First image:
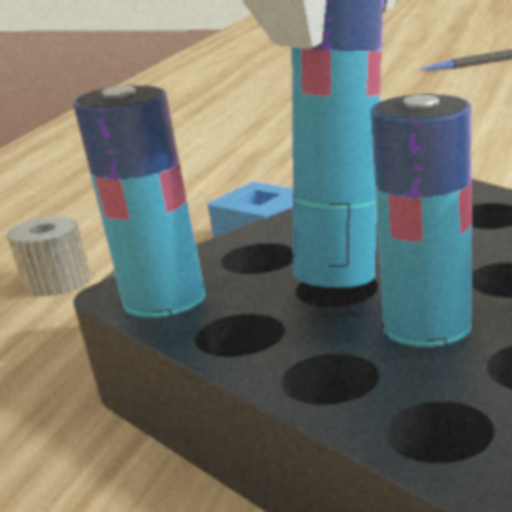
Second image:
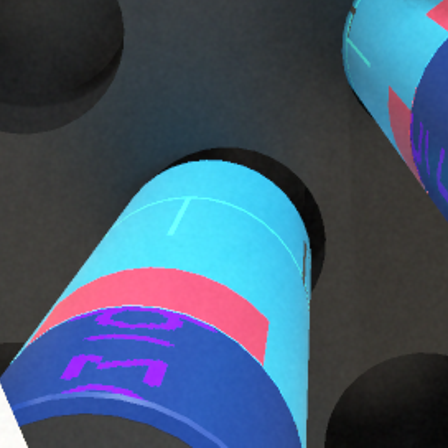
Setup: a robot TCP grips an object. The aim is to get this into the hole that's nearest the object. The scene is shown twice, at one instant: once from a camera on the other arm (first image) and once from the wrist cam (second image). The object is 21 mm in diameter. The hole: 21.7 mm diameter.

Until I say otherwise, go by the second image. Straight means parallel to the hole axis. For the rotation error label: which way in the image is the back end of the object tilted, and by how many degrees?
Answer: Left, 6.4°

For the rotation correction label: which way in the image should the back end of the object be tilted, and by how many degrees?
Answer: Right, 6.4°

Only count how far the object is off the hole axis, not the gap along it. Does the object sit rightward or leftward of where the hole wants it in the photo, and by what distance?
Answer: Leftward, 1.7 mm

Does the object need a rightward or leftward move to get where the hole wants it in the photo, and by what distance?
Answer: Rightward, 1.7 mm

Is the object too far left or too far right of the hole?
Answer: left

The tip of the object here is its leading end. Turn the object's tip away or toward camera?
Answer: toward

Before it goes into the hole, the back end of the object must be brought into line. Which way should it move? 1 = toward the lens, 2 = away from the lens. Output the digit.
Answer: 2
